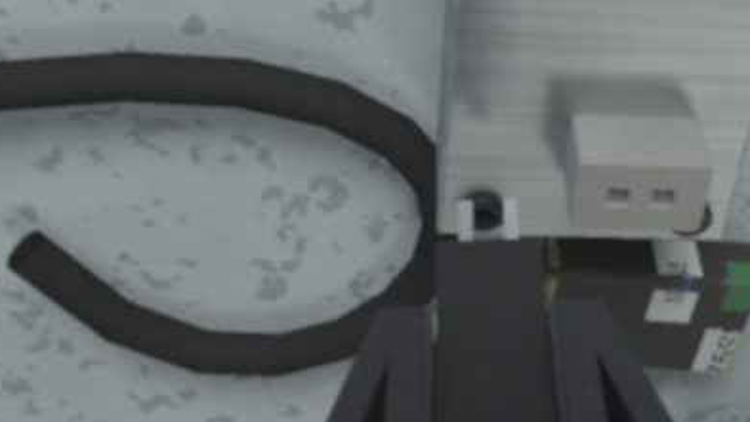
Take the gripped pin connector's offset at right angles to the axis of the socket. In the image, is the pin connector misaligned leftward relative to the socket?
Yes

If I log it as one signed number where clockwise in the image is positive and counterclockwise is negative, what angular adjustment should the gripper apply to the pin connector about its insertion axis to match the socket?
6.0°

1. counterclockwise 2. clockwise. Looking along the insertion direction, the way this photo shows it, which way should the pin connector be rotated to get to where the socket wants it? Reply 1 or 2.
2

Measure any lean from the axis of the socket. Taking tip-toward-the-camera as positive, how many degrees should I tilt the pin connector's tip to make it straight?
-2.9 degrees

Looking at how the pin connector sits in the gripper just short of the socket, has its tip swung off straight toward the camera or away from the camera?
Its tip has swung 2.9° toward the camera.

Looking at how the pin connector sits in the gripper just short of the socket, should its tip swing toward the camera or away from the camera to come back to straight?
Its tip should swing 2.9° away from the camera.
